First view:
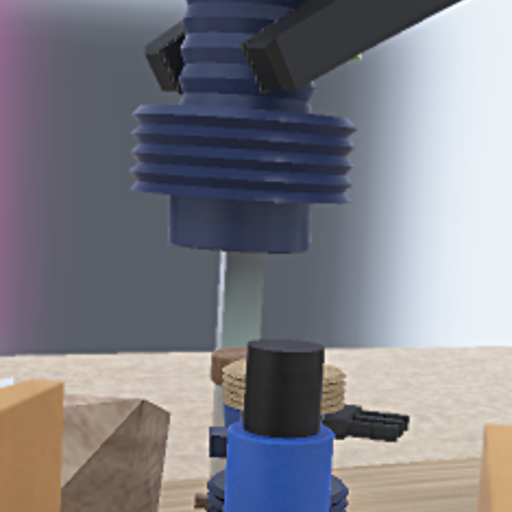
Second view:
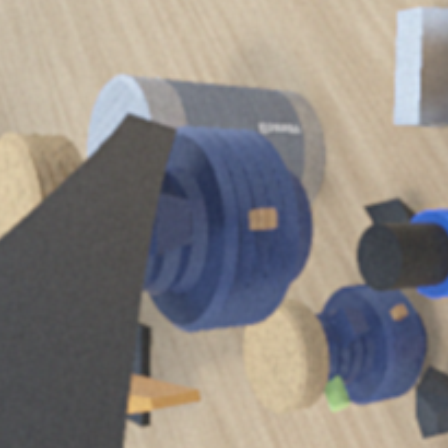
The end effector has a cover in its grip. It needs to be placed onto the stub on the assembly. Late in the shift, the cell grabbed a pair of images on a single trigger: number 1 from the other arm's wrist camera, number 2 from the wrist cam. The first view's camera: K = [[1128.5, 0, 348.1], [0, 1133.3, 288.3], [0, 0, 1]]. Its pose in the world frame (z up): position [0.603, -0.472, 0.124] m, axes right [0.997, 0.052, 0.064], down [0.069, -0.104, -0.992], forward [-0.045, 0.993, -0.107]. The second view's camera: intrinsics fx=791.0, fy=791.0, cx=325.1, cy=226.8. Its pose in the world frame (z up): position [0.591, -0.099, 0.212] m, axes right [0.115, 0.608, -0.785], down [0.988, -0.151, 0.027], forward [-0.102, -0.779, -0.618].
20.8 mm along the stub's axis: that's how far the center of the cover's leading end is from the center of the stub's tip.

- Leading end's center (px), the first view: (238, 246)
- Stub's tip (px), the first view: (286, 345)
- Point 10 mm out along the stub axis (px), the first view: (289, 298)
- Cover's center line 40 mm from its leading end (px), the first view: (249, 41)
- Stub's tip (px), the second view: (378, 257)
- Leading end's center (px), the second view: (277, 226)
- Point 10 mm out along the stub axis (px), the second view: (346, 259)
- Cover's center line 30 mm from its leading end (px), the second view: (159, 230)
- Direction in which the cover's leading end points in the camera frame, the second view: [0.79, -0.03, 0.62]
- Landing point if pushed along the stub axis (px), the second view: (346, 224)
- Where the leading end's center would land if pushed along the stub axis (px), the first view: (233, 349)
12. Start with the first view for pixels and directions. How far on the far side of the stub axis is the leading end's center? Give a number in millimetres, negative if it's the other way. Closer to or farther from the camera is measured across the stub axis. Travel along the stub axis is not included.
-9.1
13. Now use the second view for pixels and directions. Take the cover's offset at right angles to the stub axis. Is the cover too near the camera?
No
